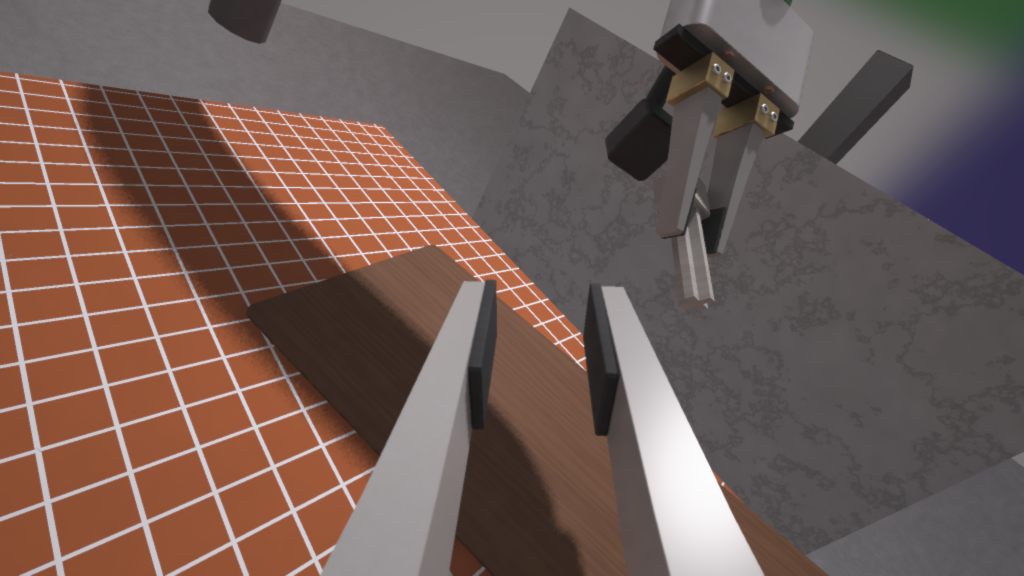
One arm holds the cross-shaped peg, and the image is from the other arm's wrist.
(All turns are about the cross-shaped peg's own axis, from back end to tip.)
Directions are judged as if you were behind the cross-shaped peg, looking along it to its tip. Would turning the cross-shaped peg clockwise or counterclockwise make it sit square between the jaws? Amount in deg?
clockwise, 14 degrees
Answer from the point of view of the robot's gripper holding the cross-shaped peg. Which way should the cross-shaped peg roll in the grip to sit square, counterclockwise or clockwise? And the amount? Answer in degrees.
clockwise, 14 degrees
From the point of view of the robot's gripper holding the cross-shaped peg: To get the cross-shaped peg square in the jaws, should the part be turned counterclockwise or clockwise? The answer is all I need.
clockwise
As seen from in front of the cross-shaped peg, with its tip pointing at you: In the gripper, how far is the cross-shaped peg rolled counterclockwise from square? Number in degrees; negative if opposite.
-14
